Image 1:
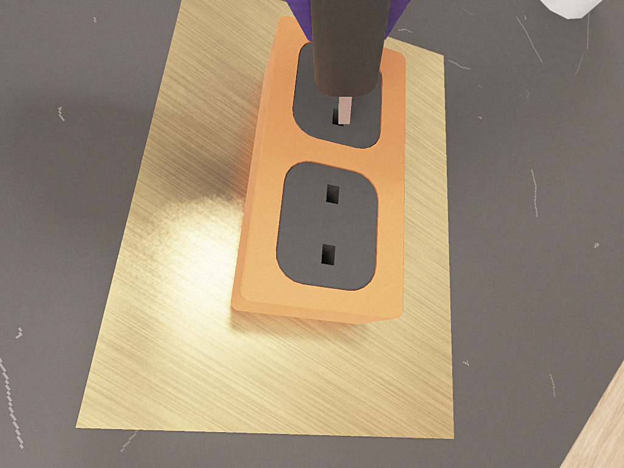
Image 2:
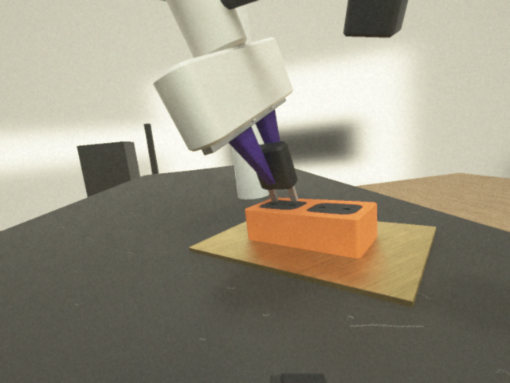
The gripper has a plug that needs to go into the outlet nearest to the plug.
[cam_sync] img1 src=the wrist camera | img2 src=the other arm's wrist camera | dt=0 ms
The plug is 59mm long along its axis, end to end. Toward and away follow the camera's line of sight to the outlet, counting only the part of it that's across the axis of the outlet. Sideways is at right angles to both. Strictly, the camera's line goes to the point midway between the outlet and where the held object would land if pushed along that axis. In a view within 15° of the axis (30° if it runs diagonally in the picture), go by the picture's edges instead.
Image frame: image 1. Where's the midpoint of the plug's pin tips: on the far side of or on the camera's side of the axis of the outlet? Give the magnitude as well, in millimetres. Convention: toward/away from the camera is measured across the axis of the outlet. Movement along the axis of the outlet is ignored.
2.6 mm to the camera's side

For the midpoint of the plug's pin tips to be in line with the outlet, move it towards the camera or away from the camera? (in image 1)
Away

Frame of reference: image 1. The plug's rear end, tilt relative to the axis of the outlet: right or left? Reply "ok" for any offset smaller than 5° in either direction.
Left

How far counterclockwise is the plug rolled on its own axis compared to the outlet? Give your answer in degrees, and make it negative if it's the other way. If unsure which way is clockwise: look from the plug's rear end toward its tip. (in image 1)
4

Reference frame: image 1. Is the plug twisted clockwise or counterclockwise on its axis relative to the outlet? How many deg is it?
4° counterclockwise
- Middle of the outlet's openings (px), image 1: [340, 93]
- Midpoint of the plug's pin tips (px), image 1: [343, 92]
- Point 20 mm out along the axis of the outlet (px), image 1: [361, 56]
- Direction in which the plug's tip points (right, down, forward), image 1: [0.03, 0.33, 0.94]
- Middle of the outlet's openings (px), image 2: [282, 204]
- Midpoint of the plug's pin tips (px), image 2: [284, 200]
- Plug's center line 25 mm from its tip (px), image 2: [277, 178]
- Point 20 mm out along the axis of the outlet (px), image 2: [281, 185]
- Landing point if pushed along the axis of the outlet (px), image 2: [285, 204]
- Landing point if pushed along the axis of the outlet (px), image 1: [339, 99]

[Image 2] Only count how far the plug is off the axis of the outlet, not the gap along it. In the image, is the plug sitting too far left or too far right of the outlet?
Right

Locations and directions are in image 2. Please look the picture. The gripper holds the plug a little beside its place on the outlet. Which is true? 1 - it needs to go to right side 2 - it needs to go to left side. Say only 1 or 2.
2
